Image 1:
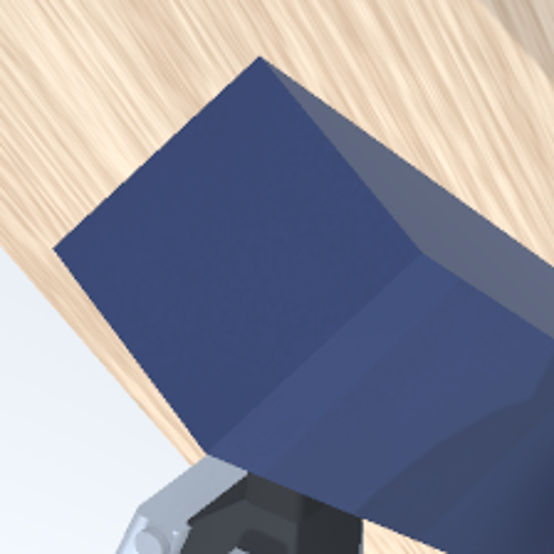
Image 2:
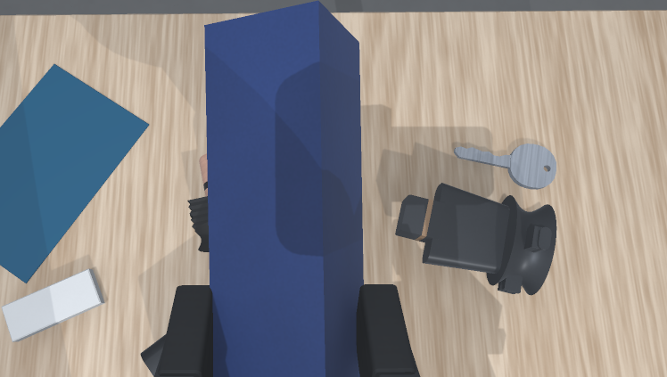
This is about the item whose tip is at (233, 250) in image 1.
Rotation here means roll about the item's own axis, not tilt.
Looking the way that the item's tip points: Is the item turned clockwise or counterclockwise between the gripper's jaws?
counterclockwise

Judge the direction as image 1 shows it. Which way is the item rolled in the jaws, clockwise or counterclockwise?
clockwise

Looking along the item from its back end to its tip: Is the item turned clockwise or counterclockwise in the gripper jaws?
counterclockwise
